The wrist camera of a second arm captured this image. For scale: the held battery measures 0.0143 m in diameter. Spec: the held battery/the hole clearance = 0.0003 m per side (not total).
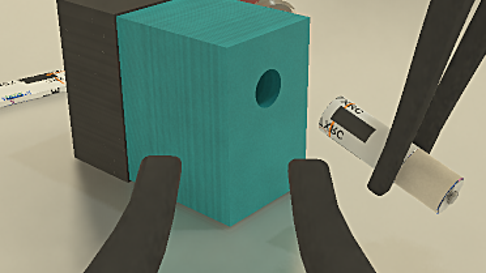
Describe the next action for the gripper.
Tilt the held battery's tail end 16 deg toward the top of the picture and 9 deg to the near side, pivoting on its tip. Shift the held battery 1.6 mm toward the top of the picture. Then push it straight in.

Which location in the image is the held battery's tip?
(331, 113)

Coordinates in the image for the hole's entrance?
(268, 88)

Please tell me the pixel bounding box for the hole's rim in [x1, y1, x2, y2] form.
[255, 69, 281, 108]

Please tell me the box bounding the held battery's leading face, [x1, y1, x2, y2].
[317, 95, 344, 130]

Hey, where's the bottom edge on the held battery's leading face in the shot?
(320, 130)

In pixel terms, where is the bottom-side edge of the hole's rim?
(262, 107)

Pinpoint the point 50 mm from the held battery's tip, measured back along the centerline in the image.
(451, 196)

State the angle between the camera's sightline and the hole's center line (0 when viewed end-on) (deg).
54 deg

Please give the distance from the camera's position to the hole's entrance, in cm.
28.4 cm

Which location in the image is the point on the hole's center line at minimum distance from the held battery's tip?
(332, 108)
